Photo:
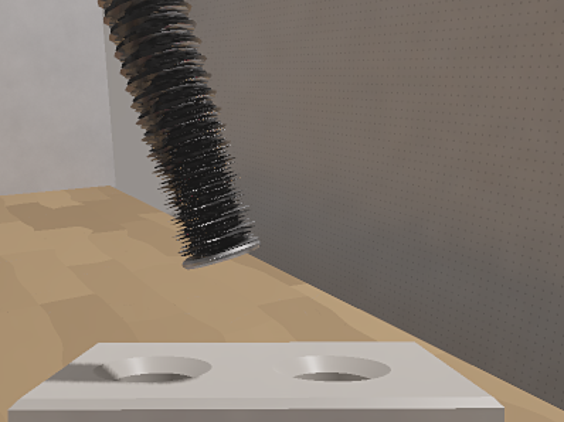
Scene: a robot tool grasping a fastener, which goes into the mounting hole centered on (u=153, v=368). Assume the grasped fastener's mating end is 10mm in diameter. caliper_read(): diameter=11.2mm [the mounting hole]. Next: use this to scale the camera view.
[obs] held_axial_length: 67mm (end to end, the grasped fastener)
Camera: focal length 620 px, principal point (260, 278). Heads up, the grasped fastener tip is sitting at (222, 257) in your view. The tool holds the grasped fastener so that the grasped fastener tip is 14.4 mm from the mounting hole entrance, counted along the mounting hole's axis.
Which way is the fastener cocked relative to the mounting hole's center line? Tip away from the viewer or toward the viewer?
away
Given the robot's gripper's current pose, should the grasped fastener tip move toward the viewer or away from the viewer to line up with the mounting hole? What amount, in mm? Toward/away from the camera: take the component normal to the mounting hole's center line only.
away, 6.4 mm
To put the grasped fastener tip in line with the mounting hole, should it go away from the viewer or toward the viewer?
away
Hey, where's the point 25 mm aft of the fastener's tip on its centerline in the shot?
(157, 46)
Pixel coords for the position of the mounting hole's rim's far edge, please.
(155, 359)
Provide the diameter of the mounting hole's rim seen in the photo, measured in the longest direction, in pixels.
88 px
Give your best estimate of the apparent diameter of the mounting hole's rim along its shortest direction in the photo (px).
19 px
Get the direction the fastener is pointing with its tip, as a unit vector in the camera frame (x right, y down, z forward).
[0.28, 0.95, 0.14]
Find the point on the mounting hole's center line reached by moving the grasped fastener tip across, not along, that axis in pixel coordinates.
(151, 256)
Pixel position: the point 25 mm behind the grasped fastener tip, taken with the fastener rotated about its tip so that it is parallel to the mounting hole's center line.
(221, 40)
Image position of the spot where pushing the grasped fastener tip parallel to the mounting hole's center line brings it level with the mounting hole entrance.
(223, 377)
